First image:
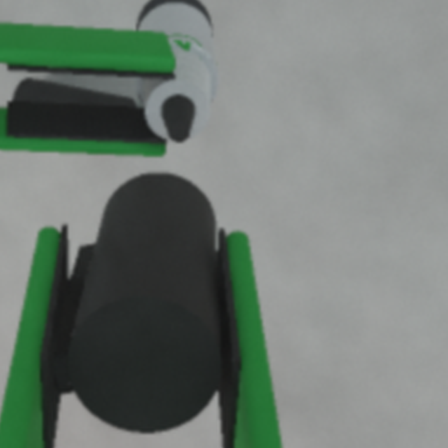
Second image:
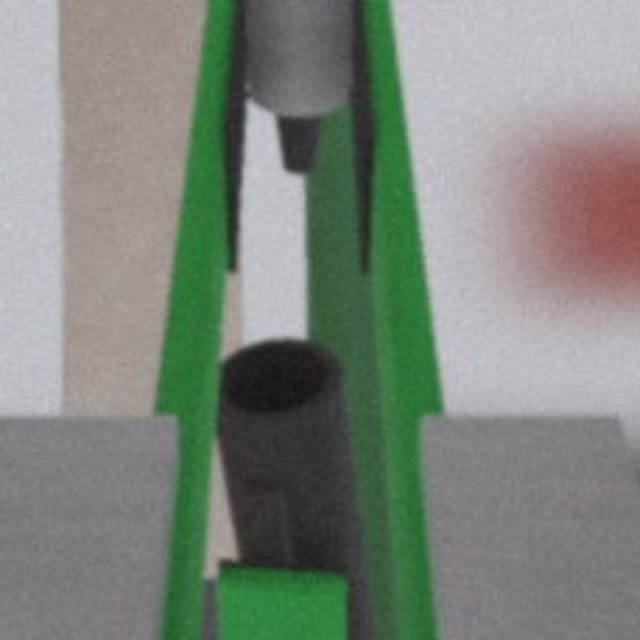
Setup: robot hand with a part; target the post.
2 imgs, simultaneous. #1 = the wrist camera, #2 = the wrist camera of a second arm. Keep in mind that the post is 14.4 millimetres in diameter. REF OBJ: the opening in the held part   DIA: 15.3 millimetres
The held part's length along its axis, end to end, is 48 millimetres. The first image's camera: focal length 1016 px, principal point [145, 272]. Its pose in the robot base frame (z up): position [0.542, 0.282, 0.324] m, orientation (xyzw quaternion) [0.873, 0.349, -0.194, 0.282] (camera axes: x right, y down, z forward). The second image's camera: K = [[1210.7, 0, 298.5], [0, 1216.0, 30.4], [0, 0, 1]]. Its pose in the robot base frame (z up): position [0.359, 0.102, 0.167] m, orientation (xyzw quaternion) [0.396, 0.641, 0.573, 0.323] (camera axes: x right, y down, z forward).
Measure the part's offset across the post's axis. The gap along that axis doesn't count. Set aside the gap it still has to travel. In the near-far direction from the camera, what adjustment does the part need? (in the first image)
Move it nearer the camera.

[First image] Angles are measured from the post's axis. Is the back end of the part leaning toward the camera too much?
Yes

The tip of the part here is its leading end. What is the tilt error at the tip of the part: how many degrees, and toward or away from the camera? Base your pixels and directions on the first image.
7° away from the camera
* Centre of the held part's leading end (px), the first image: [158, 226]
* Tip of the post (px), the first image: [179, 132]
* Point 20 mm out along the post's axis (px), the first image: [181, 178]
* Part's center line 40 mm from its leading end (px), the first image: [147, 337]
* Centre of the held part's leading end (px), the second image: [274, 377]
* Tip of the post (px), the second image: [299, 166]
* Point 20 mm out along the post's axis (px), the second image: [299, 291]
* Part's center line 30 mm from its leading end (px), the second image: [300, 543]
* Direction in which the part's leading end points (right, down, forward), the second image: [-0.12, -0.92, -0.36]
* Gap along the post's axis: 32.0 mm
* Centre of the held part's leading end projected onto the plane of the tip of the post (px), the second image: [272, 180]
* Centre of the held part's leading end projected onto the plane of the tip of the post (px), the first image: [158, 147]
